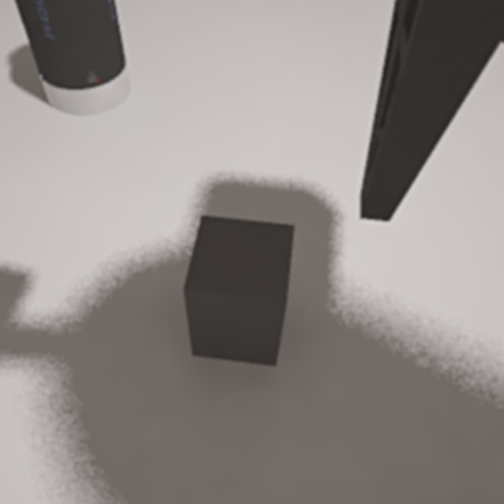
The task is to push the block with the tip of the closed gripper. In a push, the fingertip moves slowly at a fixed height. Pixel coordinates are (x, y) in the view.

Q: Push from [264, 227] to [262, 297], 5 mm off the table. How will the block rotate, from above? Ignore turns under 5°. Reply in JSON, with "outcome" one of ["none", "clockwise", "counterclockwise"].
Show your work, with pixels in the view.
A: In the view, it goes mostly down.
The center of mass is at [240, 294]. Projected to the push's height, it's at [239, 319].
The push's line passes right of the center of mass.
Pushing down, right of the center of mass, turns it clockwise.
Answer: {"outcome": "clockwise"}
